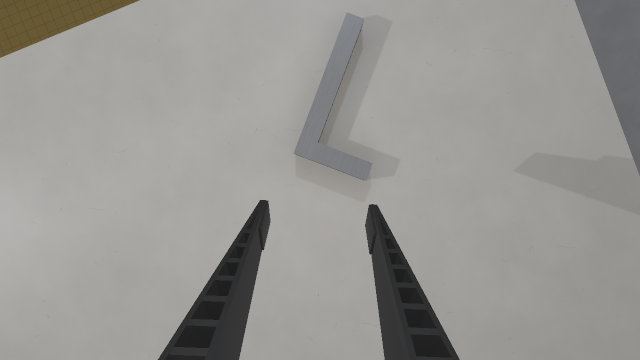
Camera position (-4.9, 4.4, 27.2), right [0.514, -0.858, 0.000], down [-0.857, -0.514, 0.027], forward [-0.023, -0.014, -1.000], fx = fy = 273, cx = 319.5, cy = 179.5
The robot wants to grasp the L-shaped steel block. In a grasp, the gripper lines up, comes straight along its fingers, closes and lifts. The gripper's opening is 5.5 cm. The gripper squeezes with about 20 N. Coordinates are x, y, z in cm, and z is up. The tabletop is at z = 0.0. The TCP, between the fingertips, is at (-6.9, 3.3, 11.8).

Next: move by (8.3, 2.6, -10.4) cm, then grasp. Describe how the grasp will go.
A finger hits the L-shaped steel block on the way in.
